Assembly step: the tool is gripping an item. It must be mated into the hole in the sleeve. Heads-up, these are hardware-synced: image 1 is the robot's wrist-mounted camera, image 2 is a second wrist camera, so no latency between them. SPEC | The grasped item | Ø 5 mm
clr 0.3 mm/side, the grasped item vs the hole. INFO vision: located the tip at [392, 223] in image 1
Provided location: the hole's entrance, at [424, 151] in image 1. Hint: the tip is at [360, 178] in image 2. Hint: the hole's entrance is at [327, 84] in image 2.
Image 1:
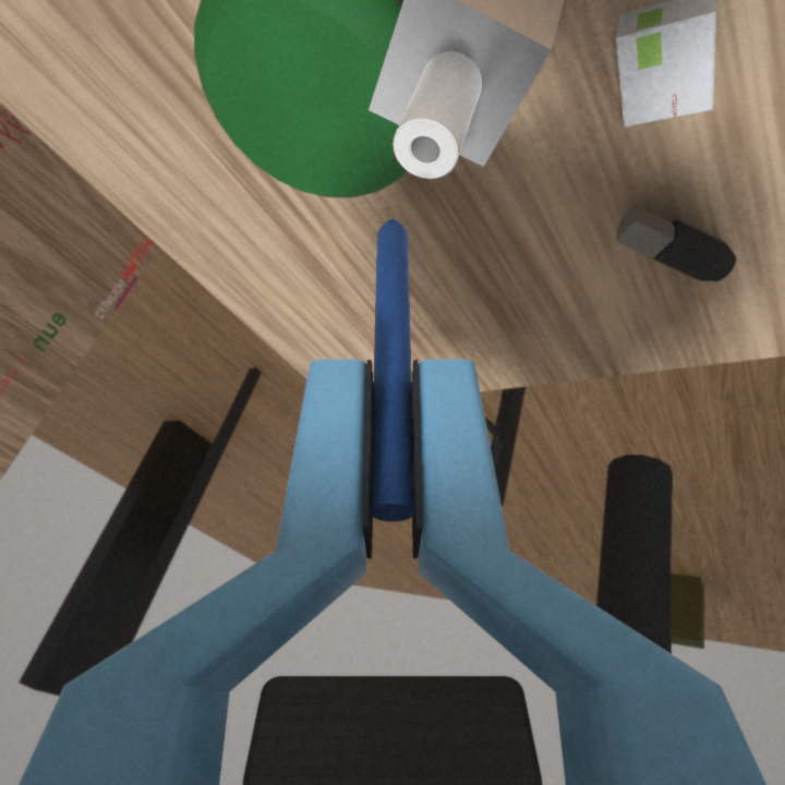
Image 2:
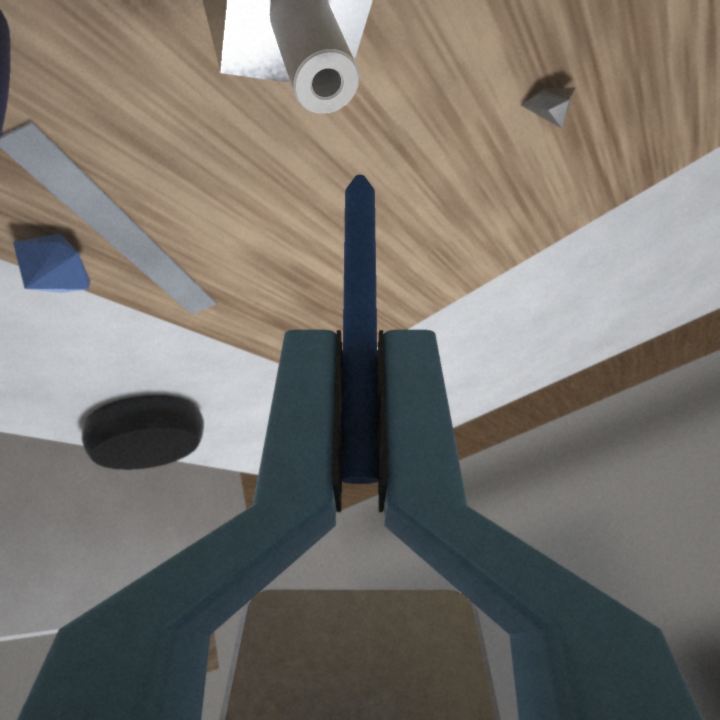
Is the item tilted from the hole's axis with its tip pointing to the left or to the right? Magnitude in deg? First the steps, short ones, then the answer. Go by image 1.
Tip at [392, 223]
50 mm back along its center line: [392, 510]
If it were straight, that would be at [278, 506]
The difference has a component of 102.9 px to the right
At about 8.62 px/mm, that's 102.9 / 8.62 = 11.9 mm
Its rear end leans asin(11.9 / 50) = 14° that way, so its tip points to the left
Answer: left, 14°
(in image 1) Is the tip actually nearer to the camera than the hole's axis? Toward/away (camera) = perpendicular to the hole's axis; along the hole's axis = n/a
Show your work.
Image 1: tip at [392, 223], hole at [424, 151]
Image 2: tip at [360, 178], hole at [327, 84]
Let g be the gap along the axis, d the offset away from image 1's camera, and s the offset to the right in image 1
s ≈ -0.5 mm
In image 1 it looks 12.0 mm out along the axis: 0.61 g + 0.79 d = 12.0
In image 2 it looks 14.9 mm out along the axis: 0.59 g - 0.68 d - 0.45 s = 14.9
Solving: g = 22.4 mm, d = -2.1 mm
Answer: yes
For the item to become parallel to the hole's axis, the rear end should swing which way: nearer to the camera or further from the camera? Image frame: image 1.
further
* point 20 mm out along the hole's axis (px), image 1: [396, 223]
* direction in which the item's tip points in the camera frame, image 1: [0.00, -0.81, 0.58]
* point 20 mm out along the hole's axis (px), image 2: [356, 157]
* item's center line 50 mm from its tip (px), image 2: [360, 478]
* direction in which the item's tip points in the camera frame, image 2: [0.00, -0.91, 0.41]
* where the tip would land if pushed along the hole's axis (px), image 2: [327, 95]
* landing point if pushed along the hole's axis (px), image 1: [425, 140]
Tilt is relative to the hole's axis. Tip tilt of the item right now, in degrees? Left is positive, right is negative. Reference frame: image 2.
-16°
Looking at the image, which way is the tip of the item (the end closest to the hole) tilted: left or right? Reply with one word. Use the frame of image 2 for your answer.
right
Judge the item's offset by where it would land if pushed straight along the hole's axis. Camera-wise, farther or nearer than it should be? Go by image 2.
Farther
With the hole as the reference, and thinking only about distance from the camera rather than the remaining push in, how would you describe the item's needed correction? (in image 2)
Closer to the camera
